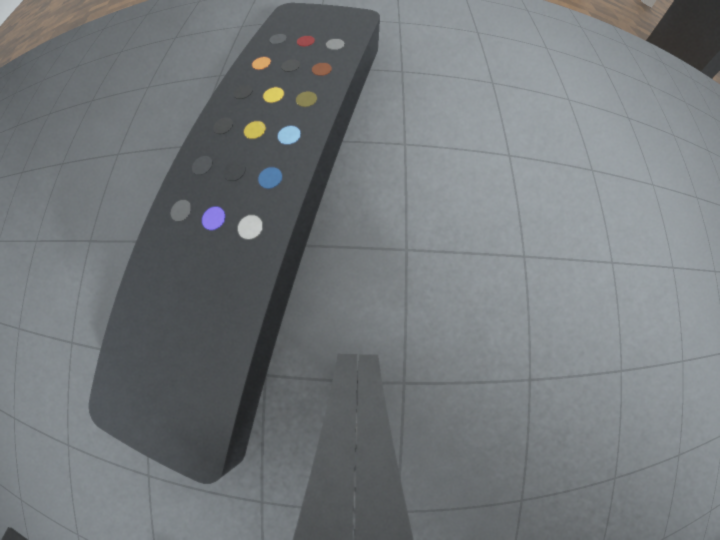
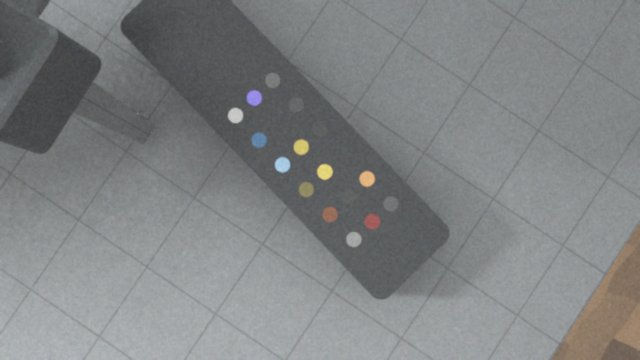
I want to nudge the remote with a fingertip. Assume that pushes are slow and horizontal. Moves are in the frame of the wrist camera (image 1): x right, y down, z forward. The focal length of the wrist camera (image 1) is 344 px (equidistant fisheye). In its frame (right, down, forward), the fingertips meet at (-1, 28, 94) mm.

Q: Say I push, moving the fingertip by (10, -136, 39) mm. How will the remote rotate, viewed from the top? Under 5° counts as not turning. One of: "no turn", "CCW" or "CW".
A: no turn

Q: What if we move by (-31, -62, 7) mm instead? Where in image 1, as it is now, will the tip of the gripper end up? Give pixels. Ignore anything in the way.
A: (258, 160)
